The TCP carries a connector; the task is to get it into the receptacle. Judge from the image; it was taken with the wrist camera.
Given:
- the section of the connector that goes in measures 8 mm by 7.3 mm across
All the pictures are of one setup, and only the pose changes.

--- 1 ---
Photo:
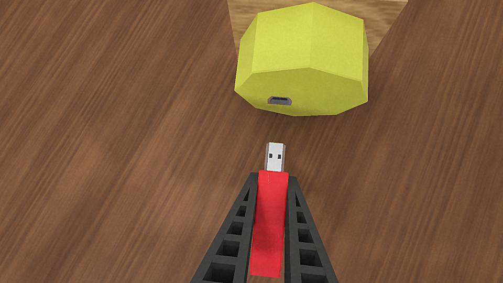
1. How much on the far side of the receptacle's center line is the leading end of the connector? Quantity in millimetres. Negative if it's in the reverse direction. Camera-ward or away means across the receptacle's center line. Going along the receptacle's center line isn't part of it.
0.0
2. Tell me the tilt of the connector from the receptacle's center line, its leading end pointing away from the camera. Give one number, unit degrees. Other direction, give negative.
0.0
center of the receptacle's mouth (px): (279, 100)

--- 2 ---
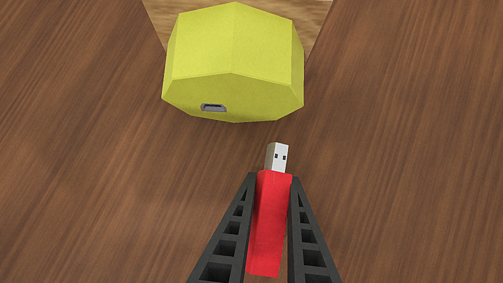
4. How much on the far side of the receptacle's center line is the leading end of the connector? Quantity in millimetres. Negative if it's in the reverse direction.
7.7
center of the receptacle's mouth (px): (213, 107)

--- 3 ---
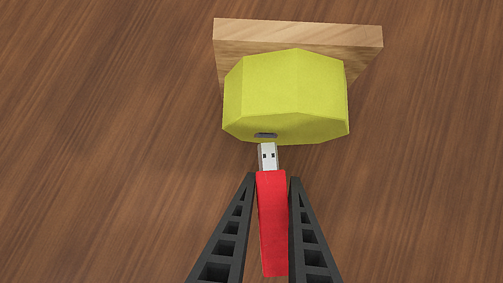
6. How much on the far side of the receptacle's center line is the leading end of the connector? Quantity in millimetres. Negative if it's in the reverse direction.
-7.1
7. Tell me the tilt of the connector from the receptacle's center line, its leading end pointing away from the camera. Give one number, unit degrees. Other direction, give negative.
0.7
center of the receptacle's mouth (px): (266, 135)

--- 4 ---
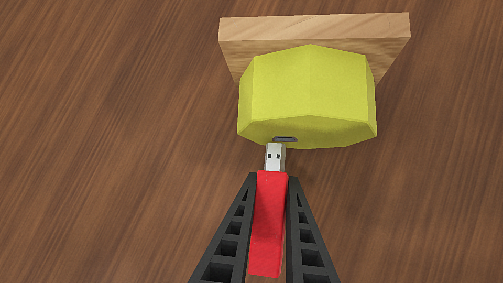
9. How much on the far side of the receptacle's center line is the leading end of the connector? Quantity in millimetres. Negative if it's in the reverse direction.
0.3
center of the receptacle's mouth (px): (284, 139)

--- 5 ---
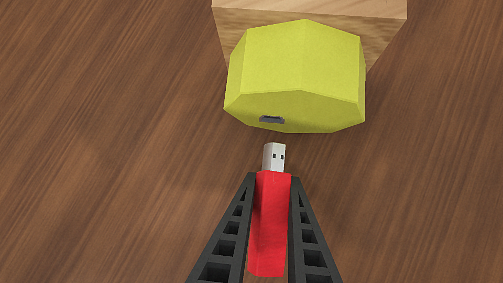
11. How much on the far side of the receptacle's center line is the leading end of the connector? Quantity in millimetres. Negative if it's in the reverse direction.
5.2
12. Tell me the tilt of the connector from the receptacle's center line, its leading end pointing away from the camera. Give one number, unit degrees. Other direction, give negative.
0.0
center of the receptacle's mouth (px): (271, 119)

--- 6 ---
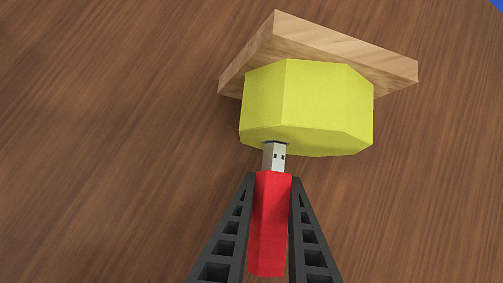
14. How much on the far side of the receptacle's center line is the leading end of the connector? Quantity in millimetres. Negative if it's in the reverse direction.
0.0
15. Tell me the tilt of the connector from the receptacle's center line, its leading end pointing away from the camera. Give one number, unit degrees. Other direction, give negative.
0.1
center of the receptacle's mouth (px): (276, 143)

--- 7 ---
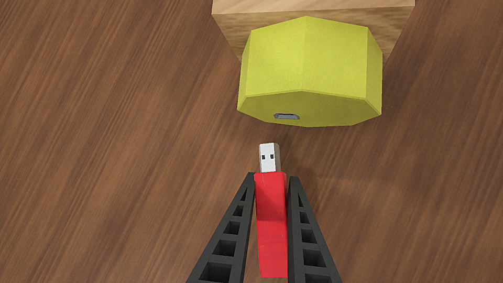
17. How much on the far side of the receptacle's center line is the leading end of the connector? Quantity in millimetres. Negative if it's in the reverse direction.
3.4
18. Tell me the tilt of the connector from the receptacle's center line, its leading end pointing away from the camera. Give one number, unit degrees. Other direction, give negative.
1.5
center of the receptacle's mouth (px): (286, 116)
